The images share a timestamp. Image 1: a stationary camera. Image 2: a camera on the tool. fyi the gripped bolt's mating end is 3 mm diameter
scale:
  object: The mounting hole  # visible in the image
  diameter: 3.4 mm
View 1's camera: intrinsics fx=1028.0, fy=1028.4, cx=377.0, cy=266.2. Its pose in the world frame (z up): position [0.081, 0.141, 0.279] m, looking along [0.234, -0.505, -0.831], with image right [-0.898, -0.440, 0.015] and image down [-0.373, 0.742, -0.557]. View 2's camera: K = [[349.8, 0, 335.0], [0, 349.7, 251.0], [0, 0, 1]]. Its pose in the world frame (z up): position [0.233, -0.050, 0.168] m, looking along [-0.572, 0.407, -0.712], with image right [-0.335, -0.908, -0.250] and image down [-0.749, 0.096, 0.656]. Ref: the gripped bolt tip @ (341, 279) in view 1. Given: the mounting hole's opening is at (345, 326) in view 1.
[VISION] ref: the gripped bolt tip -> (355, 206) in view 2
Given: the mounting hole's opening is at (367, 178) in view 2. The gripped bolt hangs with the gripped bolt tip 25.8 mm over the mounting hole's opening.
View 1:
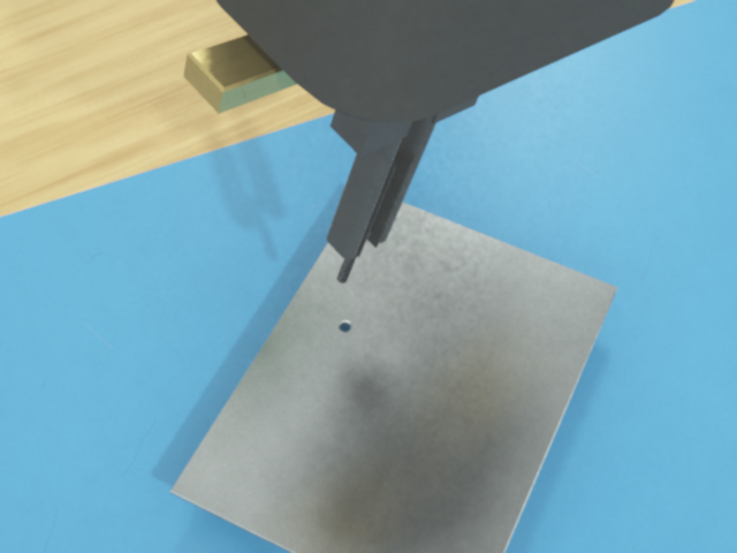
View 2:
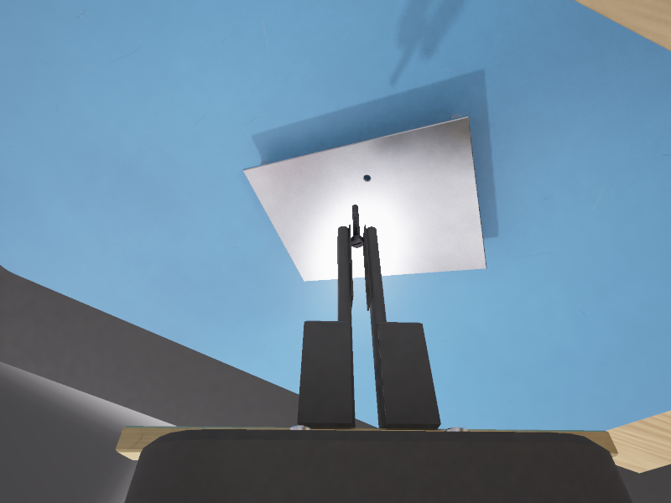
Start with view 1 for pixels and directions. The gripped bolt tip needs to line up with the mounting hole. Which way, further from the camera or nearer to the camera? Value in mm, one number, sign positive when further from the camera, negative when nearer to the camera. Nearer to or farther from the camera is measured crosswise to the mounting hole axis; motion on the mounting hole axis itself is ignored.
0.2
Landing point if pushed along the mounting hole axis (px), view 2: (365, 177)
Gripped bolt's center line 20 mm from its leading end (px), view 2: (356, 238)
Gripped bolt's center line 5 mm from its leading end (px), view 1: (346, 268)
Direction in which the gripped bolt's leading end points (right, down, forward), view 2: [0.00, -0.75, 0.66]
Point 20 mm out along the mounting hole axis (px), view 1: (344, 290)
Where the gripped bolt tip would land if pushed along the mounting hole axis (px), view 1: (343, 326)

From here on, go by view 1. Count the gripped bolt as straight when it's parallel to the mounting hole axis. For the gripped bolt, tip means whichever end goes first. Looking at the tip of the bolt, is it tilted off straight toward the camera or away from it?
Toward

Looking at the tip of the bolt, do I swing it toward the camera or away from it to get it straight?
Away

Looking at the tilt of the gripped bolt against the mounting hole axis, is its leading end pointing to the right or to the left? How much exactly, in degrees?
Left, 14.7°
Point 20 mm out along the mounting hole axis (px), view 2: (358, 200)

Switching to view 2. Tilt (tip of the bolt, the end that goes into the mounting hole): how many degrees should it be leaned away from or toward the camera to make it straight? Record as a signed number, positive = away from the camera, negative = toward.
2.2°

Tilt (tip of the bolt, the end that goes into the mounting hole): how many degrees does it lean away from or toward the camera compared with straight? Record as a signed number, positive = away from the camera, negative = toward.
-2.2°
